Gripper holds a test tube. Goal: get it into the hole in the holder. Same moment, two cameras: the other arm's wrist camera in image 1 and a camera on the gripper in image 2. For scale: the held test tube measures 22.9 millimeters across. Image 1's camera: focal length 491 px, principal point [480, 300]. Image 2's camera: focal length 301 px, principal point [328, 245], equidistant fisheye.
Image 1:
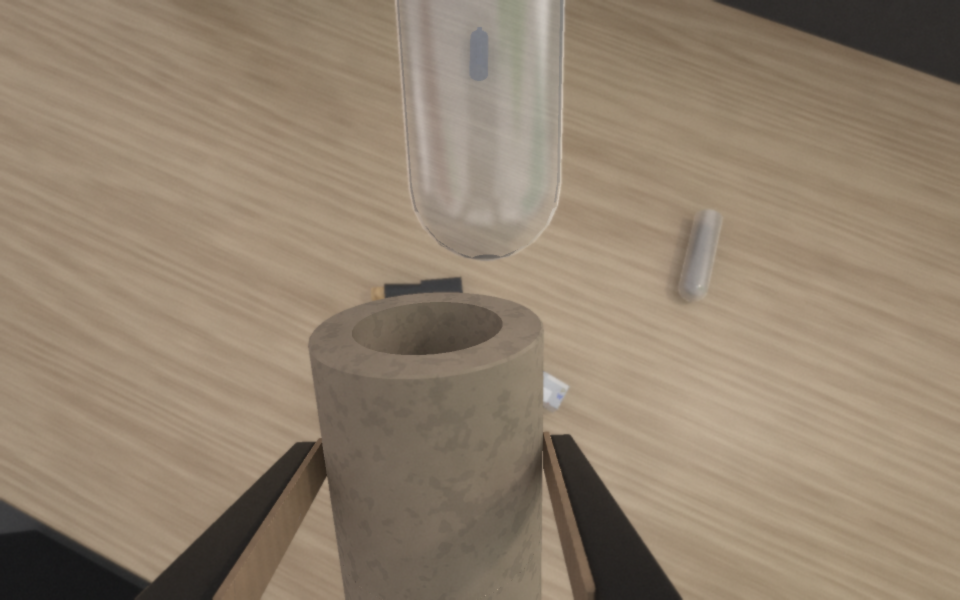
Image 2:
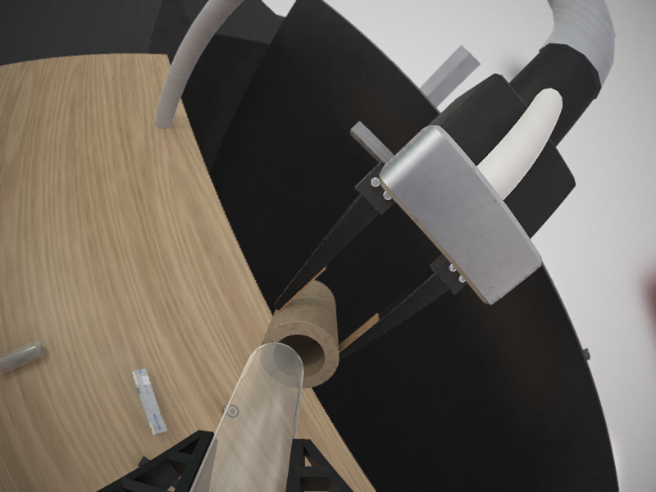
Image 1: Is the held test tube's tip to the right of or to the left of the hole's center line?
right
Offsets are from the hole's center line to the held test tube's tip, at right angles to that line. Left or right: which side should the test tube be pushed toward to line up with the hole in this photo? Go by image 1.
left
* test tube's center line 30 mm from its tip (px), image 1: [481, 48]
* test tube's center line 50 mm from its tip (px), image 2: [255, 438]
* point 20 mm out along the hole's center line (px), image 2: [294, 381]
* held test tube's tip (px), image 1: [486, 257]
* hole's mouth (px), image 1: [428, 324]
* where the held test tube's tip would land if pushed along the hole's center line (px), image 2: [282, 345]
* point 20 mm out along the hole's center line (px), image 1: [420, 201]
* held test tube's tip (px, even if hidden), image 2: [279, 356]
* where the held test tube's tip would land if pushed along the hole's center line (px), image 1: [488, 321]
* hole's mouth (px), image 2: [299, 357]
